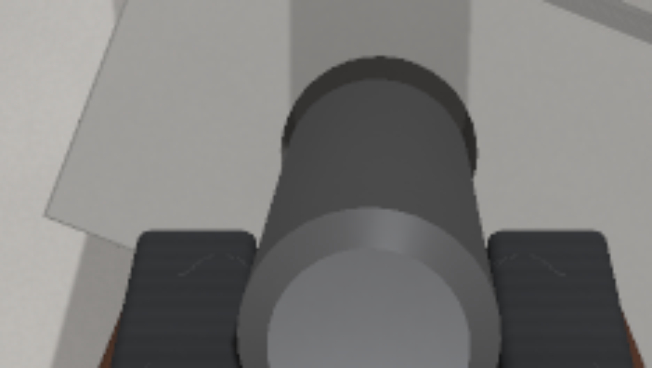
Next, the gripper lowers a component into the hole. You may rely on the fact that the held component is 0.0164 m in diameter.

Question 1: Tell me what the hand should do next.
It's lined up and straight, so slide it straight in.
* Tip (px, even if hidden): (377, 164)
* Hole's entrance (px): (379, 153)
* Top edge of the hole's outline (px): (379, 56)
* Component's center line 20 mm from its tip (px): (374, 222)
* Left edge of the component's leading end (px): (308, 164)
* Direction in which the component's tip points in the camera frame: [0.01, -0.17, 0.99]
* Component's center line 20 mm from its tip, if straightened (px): (376, 221)
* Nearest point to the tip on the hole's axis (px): (378, 162)
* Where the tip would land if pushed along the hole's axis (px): (377, 155)
